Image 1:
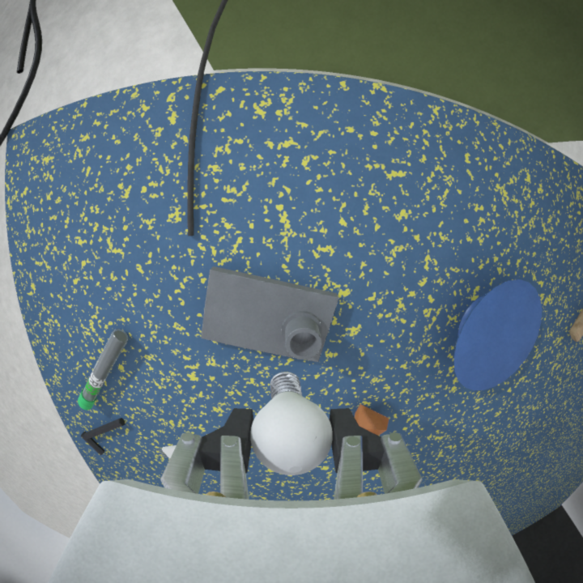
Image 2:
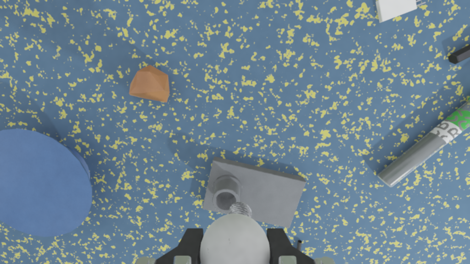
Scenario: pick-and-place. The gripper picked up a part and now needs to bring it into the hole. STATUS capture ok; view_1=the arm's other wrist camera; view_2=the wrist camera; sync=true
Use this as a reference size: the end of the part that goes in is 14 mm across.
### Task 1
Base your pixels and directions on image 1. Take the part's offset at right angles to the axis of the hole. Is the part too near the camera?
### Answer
No
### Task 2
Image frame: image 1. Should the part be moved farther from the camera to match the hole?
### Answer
No
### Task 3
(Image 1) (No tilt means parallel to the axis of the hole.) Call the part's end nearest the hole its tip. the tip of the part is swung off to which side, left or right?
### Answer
left
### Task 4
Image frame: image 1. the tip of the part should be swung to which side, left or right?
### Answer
right
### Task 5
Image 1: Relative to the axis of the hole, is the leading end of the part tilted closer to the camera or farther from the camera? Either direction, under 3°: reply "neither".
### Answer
closer
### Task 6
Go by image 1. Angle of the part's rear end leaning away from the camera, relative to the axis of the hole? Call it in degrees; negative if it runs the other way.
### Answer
+5
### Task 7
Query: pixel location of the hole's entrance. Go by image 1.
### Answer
(303, 344)
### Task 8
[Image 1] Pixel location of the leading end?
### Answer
(284, 382)
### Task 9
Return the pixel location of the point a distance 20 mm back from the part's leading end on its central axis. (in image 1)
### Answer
(288, 413)
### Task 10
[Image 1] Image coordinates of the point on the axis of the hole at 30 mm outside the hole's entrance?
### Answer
(308, 378)
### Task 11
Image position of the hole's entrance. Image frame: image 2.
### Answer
(225, 201)
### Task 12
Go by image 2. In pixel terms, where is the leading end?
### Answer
(240, 211)
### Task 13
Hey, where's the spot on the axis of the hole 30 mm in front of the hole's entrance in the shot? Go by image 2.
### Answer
(222, 230)
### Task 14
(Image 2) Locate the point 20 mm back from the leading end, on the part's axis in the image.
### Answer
(237, 233)
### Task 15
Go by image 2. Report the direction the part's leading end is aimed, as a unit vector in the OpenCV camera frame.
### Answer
[0.10, -0.18, 0.98]
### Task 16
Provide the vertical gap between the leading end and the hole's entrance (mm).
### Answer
22.6
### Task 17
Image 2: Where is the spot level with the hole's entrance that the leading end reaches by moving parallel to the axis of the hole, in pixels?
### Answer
(240, 191)
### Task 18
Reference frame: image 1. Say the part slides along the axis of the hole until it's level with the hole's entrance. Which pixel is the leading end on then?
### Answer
(284, 356)
